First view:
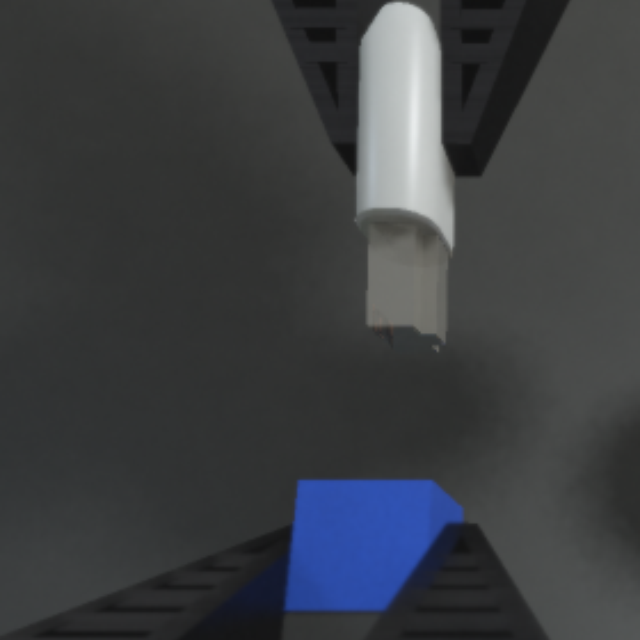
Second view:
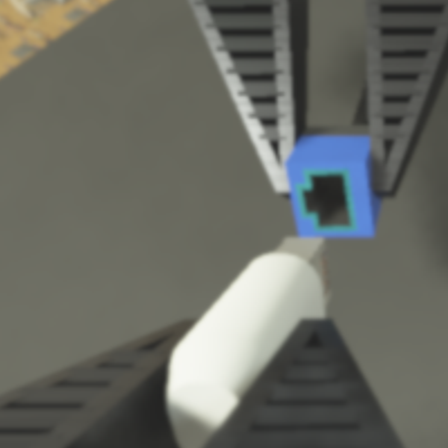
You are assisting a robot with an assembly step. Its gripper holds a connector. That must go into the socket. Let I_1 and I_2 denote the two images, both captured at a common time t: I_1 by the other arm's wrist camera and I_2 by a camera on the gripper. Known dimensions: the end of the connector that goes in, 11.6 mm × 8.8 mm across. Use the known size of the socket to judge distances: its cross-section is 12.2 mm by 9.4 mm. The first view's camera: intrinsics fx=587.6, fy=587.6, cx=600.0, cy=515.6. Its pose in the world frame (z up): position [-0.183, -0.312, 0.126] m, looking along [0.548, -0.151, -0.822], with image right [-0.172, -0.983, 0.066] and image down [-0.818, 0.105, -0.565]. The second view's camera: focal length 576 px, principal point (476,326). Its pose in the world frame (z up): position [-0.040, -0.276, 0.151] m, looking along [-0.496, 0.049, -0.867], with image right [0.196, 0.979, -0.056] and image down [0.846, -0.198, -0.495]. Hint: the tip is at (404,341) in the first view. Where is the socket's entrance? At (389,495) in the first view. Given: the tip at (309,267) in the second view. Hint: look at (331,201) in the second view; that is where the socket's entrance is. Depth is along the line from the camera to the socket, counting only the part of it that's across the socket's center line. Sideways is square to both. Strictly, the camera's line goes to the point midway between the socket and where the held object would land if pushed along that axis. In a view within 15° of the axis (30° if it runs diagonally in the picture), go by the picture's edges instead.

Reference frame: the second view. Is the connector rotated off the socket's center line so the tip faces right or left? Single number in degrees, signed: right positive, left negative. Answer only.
5

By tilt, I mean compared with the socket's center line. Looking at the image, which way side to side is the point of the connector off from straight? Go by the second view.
Right

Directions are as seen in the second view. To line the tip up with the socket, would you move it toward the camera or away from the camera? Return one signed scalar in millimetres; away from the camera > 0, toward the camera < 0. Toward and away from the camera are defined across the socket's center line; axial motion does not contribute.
-2

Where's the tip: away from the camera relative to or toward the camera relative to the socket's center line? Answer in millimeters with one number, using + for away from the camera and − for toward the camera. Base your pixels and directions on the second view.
2

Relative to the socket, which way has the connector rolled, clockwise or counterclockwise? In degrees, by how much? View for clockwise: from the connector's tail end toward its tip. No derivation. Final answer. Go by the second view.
1° clockwise

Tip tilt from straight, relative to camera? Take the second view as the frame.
8° away from the camera.

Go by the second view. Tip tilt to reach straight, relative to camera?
8° toward the camera.
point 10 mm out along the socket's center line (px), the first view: (394,427)
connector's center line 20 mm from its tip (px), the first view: (407,210)
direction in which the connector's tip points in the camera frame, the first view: [-0.01, 1.00, -0.04]
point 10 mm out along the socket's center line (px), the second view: (322,222)
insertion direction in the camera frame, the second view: [-0.03, -0.60, 0.80]
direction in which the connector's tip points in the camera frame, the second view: [-0.02, -0.47, 0.88]
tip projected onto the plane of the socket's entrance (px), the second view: (332,209)
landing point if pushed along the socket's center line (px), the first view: (393,498)

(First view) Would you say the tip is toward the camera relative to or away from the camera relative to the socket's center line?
away

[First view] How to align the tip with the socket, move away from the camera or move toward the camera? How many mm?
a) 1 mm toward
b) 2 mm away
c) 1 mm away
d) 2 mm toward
d
